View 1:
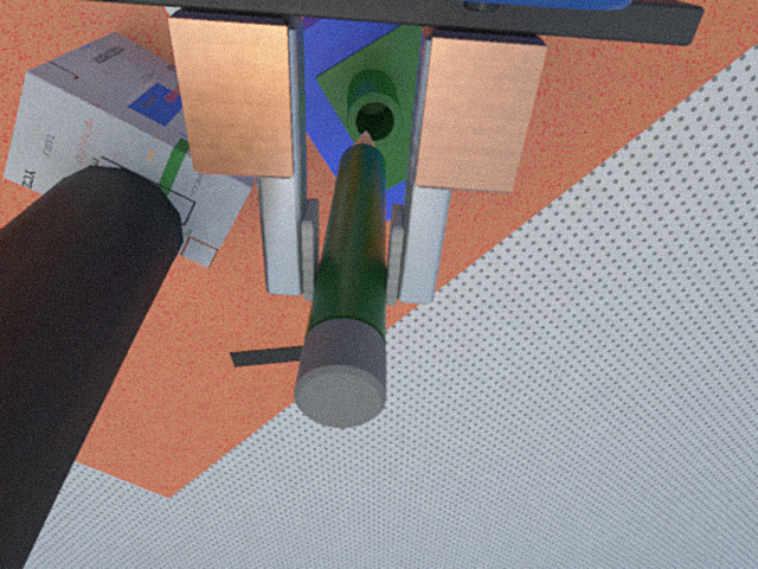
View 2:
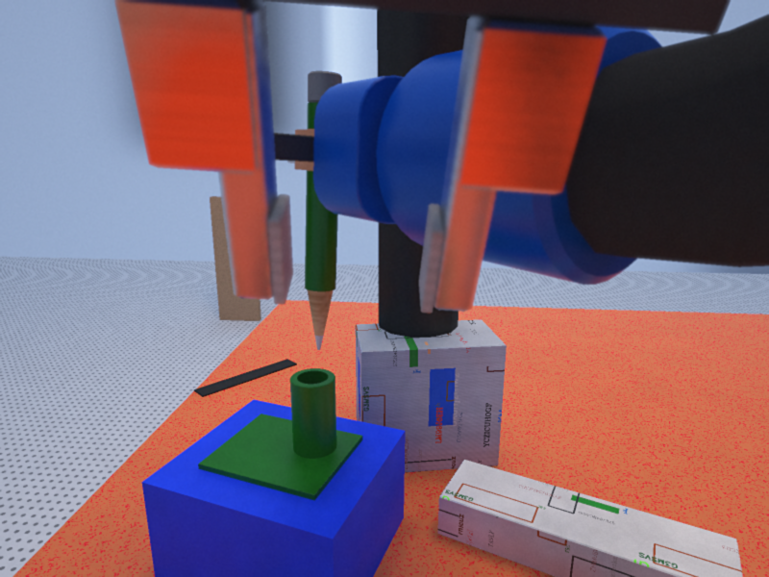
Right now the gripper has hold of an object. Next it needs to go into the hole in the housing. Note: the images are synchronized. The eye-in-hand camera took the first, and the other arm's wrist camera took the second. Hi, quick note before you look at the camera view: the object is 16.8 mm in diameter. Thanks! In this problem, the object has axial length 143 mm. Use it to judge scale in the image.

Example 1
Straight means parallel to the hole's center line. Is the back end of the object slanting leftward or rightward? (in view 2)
It slants rightward.
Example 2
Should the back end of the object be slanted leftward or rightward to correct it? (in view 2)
It should be slanted leftward.
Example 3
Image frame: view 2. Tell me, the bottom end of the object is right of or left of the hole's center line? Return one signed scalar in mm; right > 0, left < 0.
3.9
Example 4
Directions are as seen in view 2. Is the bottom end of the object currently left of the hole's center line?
no
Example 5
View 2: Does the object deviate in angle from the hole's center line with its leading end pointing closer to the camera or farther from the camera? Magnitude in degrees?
1° closer
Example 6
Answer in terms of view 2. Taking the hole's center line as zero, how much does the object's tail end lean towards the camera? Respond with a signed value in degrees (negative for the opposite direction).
-1
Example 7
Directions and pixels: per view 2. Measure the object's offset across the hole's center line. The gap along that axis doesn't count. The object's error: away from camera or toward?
Away from the camera.
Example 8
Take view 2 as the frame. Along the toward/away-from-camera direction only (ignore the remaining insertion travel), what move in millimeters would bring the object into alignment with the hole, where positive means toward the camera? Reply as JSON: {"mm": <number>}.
{"mm": 2.1}
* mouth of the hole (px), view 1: (375, 121)
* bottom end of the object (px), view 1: (365, 133)
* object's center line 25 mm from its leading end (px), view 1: (363, 155)
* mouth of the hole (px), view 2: (312, 377)
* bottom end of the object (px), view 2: (318, 349)
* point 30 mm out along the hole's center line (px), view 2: (310, 326)
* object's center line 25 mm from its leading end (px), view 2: (319, 305)
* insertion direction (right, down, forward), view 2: [0.00, 0.96, 0.26]
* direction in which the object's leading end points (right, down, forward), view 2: [-0.05, 0.97, 0.23]
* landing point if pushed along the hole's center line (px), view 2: (319, 375)
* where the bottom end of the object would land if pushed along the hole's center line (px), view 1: (365, 121)
